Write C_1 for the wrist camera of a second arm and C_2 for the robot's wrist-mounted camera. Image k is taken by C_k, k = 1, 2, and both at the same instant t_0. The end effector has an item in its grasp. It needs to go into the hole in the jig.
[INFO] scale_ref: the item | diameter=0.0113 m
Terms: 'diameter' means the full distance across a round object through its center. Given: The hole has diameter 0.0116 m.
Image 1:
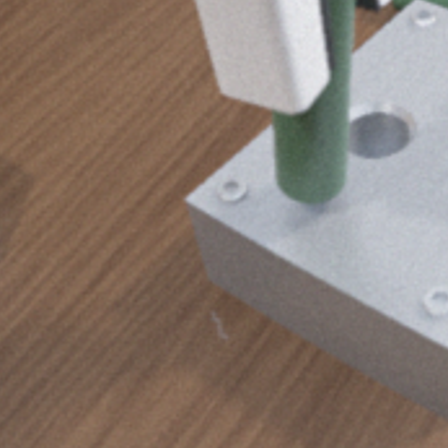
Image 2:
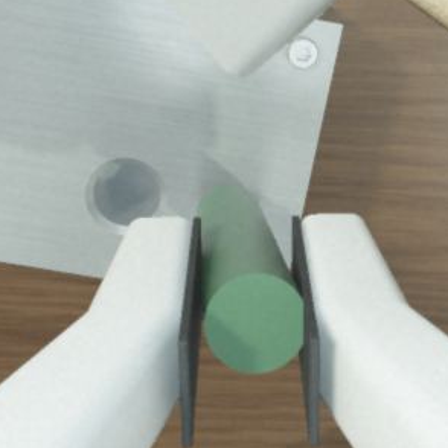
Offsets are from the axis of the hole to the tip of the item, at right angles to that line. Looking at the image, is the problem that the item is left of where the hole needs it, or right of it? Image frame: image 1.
It's left of it.
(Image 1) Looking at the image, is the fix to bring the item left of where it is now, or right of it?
The fix is to bring it right.
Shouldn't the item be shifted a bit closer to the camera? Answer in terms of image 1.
No
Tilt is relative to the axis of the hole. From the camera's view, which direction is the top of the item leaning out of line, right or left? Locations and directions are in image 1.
Right
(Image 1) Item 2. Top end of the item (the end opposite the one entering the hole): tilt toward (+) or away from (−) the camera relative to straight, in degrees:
8.3°
